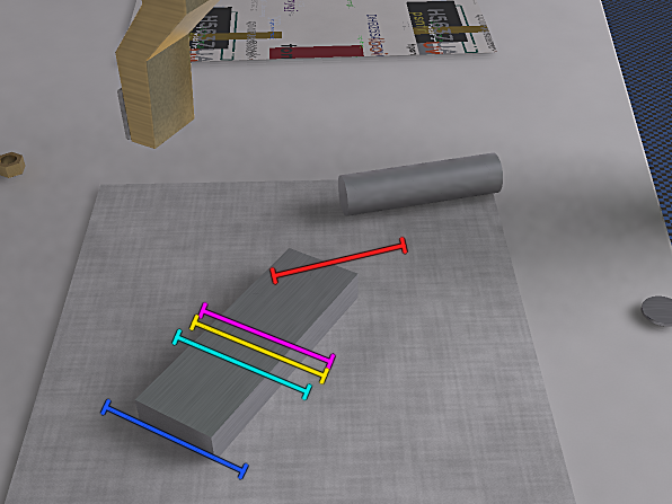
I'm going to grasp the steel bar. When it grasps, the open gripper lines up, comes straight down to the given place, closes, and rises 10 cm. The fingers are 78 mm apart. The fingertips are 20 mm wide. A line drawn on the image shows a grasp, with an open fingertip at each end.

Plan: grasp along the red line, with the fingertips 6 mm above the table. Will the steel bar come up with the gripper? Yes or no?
No
